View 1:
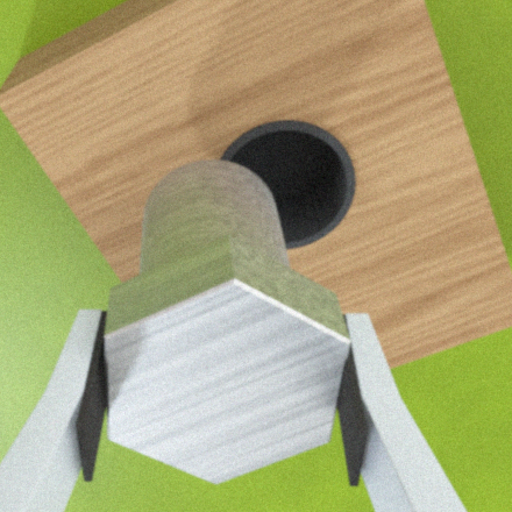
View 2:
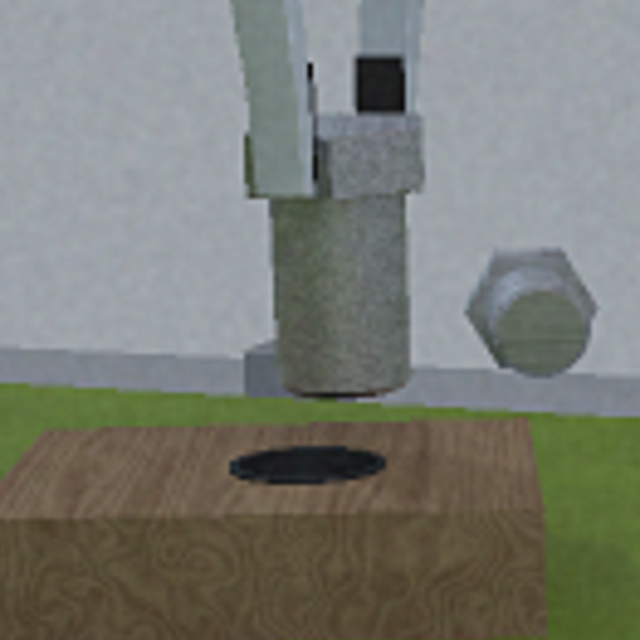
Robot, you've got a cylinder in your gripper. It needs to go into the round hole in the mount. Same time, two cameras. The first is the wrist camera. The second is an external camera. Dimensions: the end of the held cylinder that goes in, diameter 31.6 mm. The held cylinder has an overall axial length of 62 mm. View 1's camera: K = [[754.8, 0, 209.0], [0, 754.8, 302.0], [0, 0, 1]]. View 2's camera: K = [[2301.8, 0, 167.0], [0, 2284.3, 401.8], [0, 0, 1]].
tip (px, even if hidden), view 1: (209, 217)
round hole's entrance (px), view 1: (284, 189)
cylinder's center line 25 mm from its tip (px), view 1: (214, 274)
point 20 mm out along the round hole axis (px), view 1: (290, 230)
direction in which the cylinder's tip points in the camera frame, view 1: [-0.04, -0.57, 0.82]
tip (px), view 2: (344, 385)
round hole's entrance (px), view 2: (306, 462)
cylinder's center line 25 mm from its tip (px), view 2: (340, 282)
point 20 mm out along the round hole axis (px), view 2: (303, 377)
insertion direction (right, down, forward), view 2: [0.05, 0.98, 0.19]
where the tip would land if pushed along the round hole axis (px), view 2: (346, 446)
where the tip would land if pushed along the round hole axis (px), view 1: (210, 188)

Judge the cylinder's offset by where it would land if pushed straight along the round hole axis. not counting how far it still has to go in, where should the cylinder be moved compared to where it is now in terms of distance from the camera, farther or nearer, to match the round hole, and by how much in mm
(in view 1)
farther, 1.8 mm

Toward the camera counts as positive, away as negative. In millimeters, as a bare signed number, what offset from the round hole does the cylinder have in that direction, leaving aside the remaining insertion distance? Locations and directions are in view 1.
1.8

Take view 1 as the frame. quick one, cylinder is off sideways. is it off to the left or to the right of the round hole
to the left

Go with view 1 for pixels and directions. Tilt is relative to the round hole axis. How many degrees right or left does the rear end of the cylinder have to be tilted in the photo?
3° left.

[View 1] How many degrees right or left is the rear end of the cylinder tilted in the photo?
3° right.

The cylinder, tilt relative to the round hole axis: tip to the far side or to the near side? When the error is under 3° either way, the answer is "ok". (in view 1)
ok
